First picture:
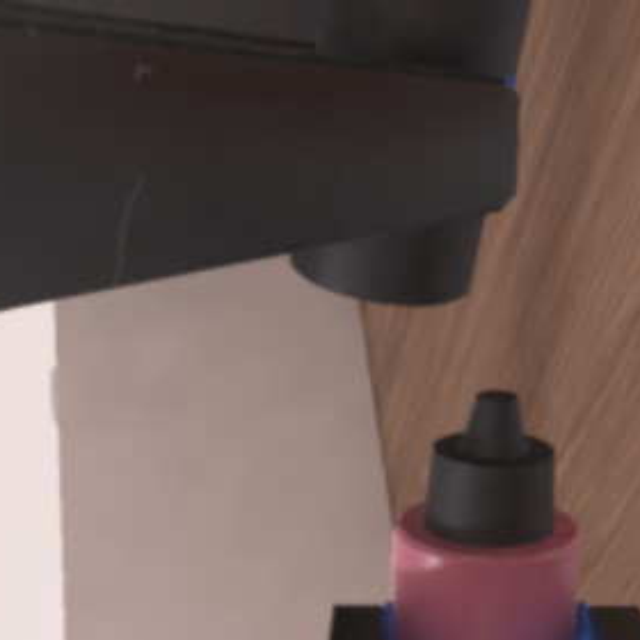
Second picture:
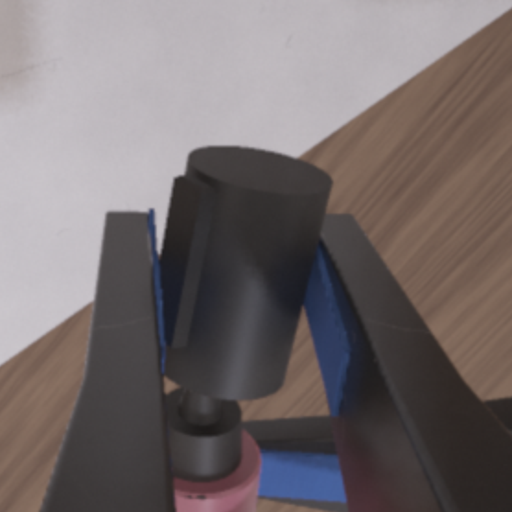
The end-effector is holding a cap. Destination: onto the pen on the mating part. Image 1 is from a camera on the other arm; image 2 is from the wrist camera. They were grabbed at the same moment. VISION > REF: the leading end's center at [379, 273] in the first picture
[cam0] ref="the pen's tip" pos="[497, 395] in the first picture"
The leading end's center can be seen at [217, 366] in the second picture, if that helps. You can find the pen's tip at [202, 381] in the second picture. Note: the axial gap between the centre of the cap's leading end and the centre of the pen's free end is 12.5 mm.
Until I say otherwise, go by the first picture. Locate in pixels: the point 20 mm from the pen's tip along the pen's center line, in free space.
[511, 197]

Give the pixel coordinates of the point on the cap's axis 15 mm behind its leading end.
[406, 120]

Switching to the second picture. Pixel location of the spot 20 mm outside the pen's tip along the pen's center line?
[211, 273]

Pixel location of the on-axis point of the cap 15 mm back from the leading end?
[238, 270]

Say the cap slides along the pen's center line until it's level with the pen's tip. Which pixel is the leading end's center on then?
[211, 435]

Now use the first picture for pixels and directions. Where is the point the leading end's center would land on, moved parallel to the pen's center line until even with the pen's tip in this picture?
[376, 393]

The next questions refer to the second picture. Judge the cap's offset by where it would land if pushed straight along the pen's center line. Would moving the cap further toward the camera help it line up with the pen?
No

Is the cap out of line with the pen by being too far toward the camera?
Yes

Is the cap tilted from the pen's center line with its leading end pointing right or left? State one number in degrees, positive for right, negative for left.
-6

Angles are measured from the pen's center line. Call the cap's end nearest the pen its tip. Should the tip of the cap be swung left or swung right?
It should be swung right.

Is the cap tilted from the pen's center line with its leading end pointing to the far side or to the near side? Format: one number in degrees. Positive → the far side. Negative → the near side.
-9

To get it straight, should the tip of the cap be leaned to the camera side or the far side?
Lean it 9° to the far side.

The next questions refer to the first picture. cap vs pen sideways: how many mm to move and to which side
12.9 mm, right

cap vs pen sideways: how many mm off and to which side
12.9 mm, left
